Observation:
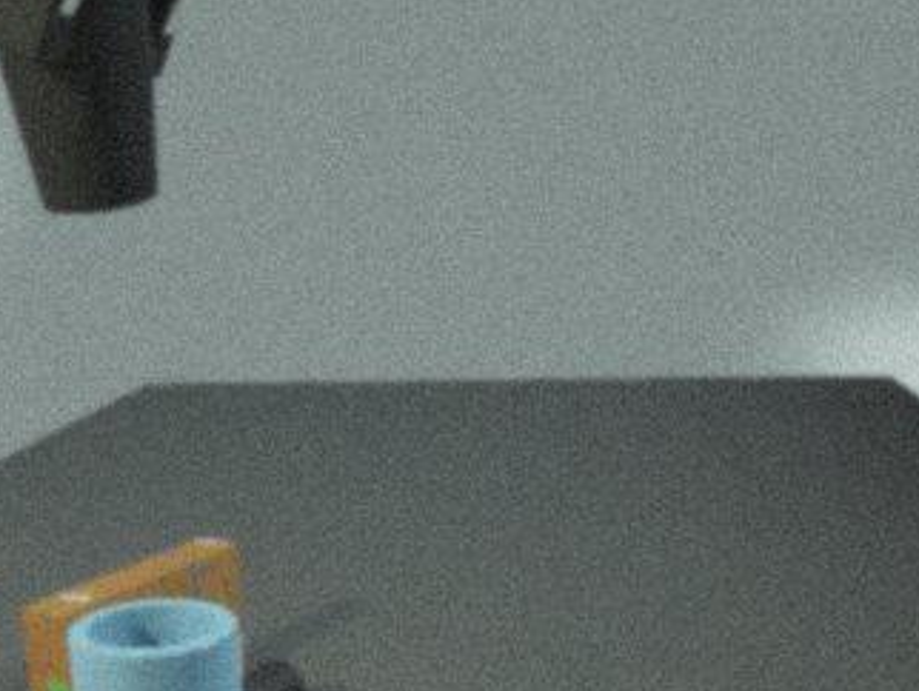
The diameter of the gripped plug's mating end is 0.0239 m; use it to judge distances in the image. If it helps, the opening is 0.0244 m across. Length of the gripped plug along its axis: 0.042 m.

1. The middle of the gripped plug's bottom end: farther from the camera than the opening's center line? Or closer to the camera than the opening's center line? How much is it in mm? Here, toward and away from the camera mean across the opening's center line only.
Farther, 1.2 mm
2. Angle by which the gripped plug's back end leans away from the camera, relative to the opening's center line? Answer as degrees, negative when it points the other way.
-11
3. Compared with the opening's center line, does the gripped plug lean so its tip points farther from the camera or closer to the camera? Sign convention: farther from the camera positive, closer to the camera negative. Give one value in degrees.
+11
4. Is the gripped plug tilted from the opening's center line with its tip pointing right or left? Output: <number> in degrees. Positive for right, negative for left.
+5
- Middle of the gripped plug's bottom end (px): x=101, y=199
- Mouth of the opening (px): x=152, y=625
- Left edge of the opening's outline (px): x=86, y=631
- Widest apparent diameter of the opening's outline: 133 px
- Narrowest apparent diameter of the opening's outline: 43 px
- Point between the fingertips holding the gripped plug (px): x=64, y=51
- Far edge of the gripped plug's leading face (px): x=99, y=187
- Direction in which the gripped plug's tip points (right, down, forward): [0.10, 0.85, 0.51]
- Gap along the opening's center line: 74.6 mm
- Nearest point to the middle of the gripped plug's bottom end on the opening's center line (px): x=116, y=198
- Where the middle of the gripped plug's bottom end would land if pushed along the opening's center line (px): x=139, y=624
